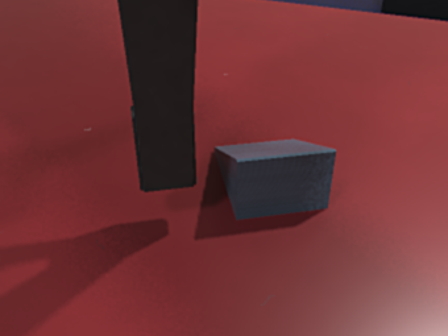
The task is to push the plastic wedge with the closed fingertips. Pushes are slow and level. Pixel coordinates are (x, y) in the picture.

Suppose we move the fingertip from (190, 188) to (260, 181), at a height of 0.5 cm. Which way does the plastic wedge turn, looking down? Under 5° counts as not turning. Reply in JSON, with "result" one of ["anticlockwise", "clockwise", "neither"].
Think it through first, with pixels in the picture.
In the picture, it goes mostly right.
The center of mass is at (272, 169). Projected to the push's height, it's at (272, 179).
The push's line passes through the center of mass.
Pushing right, through the center of mass, slides it with almost no turn.
Answer: {"result": "neither"}
